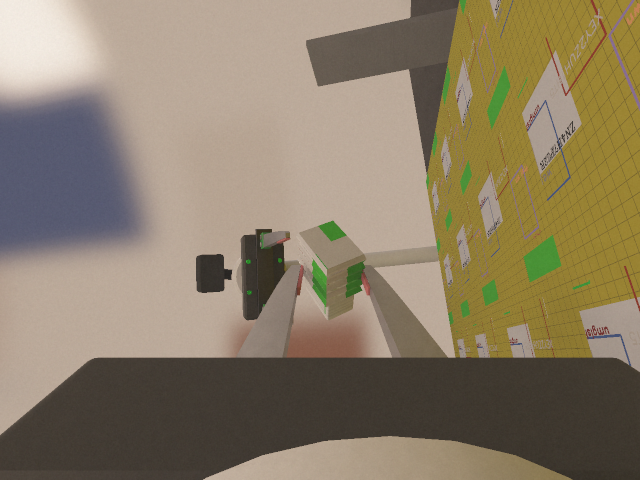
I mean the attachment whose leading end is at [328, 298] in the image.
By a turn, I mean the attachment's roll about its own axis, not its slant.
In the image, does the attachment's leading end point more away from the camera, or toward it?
Away
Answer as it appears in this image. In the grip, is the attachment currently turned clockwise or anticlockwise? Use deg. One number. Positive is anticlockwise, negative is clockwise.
+29
